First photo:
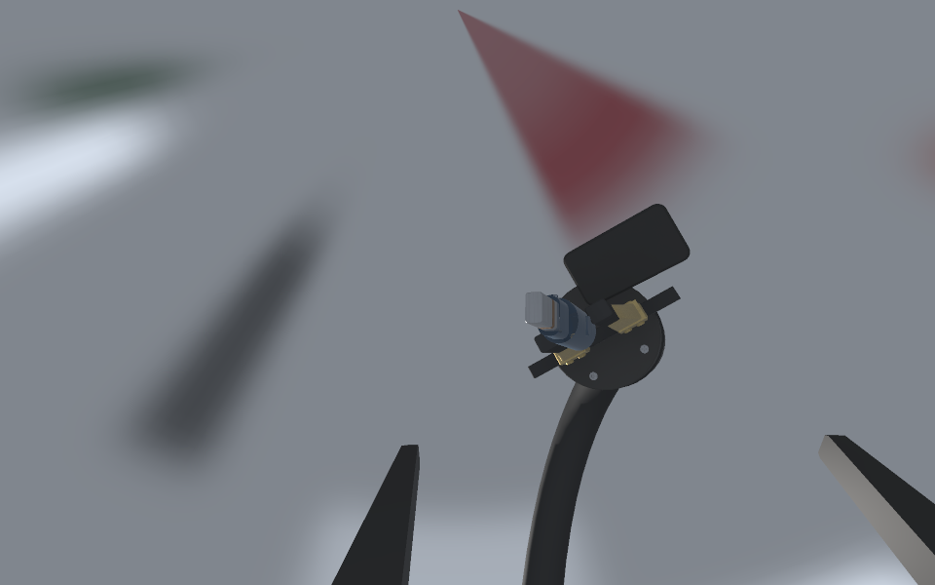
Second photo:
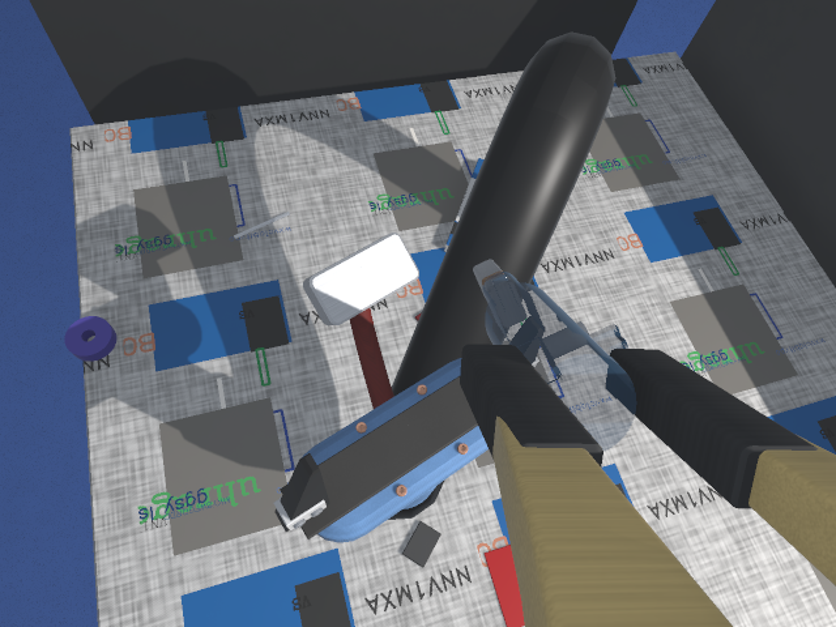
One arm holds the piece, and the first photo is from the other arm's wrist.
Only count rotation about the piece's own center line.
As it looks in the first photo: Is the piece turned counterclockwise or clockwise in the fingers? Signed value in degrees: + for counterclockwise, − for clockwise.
-28.5
